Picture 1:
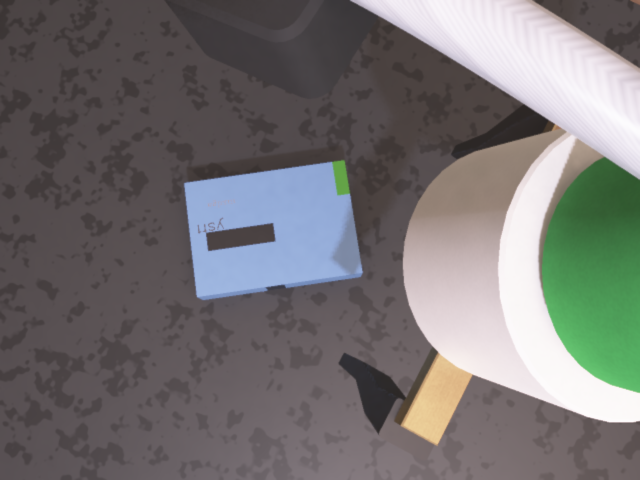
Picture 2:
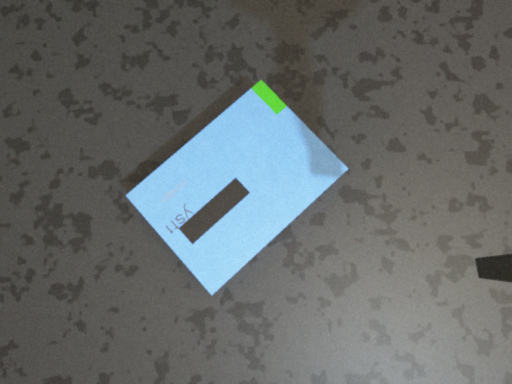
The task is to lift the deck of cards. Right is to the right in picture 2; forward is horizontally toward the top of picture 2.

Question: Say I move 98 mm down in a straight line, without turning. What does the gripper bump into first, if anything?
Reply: The table
